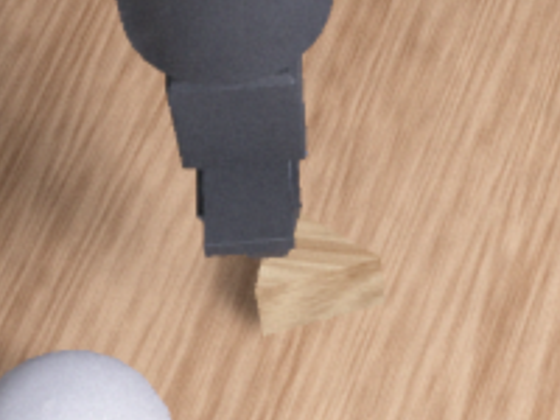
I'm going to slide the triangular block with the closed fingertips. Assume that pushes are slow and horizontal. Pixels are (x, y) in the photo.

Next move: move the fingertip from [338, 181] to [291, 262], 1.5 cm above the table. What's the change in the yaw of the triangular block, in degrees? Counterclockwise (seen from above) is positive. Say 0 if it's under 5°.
40
